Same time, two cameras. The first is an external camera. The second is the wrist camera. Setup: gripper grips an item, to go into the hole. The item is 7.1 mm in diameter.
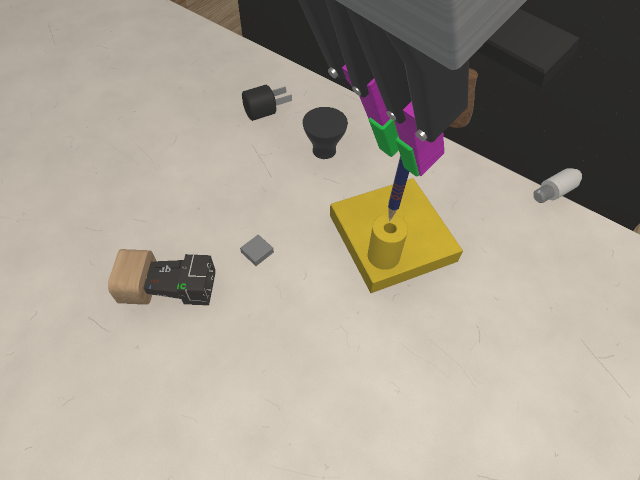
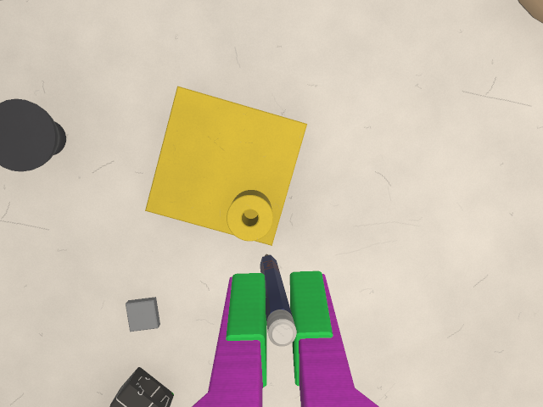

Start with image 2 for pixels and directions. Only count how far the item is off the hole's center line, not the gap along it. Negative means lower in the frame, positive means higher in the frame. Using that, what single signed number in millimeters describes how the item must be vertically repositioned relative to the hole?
+13 mm

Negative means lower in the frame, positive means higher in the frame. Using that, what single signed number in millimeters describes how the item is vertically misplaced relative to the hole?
-13 mm

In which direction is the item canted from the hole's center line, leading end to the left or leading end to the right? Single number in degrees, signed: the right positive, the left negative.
-2

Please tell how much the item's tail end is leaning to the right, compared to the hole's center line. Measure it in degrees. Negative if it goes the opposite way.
2

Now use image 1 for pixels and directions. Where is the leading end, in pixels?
(389, 221)

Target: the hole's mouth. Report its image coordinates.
(390, 227)

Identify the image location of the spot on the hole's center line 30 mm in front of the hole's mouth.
(396, 198)

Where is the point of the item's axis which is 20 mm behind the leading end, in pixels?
(395, 200)

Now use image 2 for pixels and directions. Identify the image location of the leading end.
(266, 254)

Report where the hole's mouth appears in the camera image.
(249, 218)

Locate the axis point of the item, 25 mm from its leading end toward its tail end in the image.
(269, 268)

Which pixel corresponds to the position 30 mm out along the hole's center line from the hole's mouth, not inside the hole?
(248, 228)

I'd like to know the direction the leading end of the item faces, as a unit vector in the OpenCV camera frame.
[-0.05, -0.11, 0.99]

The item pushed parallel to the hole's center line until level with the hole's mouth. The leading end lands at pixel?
(265, 243)

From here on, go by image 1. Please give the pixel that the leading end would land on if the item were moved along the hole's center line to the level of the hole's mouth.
(384, 245)

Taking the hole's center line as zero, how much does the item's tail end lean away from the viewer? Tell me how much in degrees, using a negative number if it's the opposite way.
-1

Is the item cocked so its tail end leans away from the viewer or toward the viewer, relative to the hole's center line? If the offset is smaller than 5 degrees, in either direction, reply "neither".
neither
